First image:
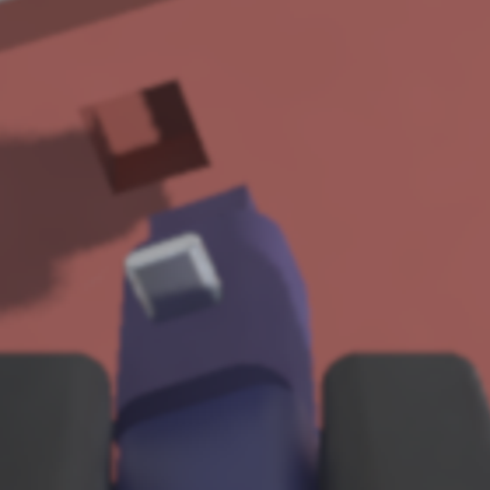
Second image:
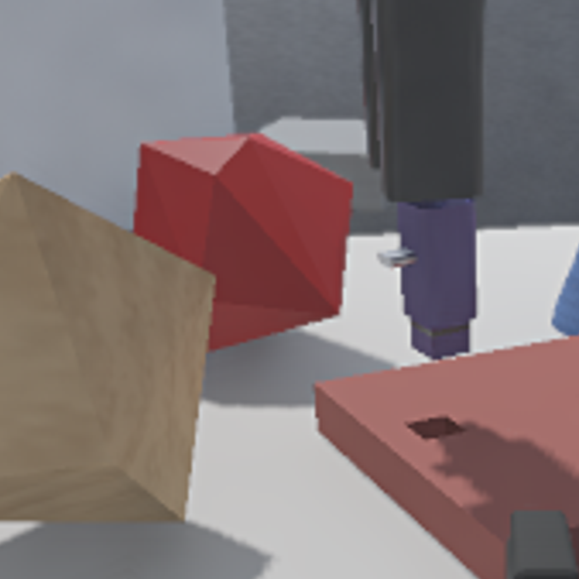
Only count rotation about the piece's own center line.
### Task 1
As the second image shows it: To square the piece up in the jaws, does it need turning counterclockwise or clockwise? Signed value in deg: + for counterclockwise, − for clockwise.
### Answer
-21
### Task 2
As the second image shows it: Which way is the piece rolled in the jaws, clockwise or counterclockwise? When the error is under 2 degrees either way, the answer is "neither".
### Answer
counterclockwise
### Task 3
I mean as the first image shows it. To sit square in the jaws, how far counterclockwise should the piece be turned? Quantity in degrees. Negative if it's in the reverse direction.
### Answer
-21
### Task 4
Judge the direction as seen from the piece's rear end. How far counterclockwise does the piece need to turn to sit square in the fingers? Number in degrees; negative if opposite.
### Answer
-21
